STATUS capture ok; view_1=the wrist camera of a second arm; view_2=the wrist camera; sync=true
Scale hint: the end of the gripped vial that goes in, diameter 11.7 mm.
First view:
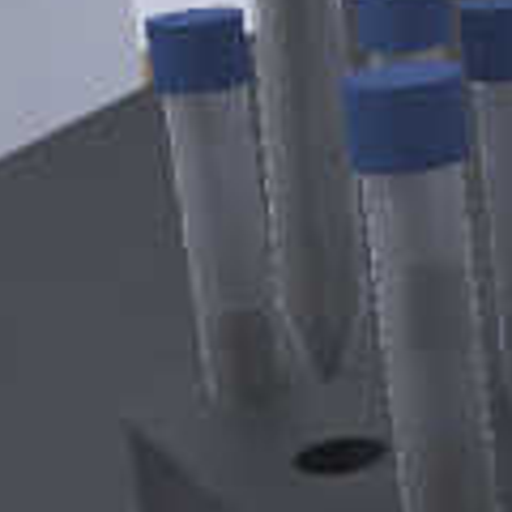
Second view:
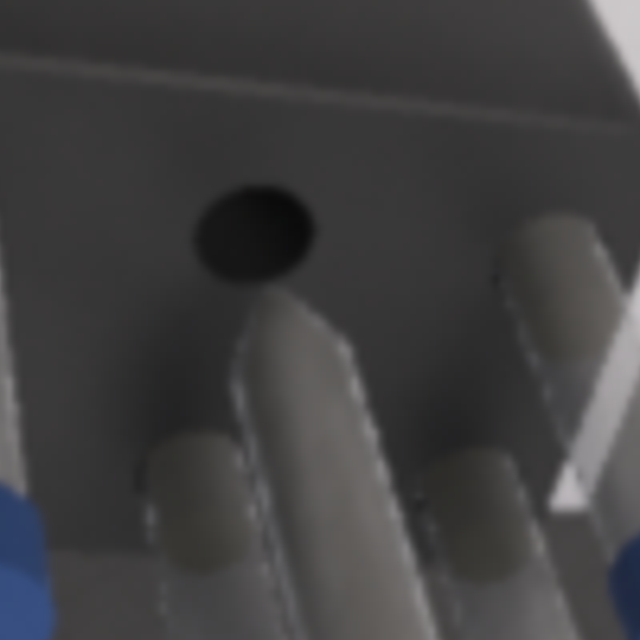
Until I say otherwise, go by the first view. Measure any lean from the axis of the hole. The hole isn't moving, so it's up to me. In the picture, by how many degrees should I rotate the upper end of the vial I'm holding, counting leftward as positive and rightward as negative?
3°
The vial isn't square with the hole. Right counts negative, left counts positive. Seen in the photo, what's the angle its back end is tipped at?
-3°
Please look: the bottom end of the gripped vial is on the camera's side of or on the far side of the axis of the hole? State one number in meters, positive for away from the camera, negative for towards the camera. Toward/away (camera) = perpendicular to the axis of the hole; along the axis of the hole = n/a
0.000
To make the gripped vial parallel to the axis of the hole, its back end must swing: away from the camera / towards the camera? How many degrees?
3 degrees towards
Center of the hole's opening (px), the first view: [341, 455]
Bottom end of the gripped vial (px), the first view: [329, 383]
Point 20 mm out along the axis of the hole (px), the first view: [322, 318]
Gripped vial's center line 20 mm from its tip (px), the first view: [316, 240]
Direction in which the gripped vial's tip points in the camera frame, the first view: [0.05, 0.98, 0.21]
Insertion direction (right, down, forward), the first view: [0.09, 0.96, 0.27]
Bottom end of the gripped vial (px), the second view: [271, 296]
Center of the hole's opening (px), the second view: [254, 236]
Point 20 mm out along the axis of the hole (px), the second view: [287, 357]
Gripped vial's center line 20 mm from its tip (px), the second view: [310, 436]
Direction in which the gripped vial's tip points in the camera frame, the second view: [-0.24, -0.69, 0.69]
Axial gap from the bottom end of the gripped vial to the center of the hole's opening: 0.011 m
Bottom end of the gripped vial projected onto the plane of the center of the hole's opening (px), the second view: [254, 233]
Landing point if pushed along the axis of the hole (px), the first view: [339, 456]
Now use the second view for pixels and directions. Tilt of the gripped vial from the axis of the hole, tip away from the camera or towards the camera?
Towards
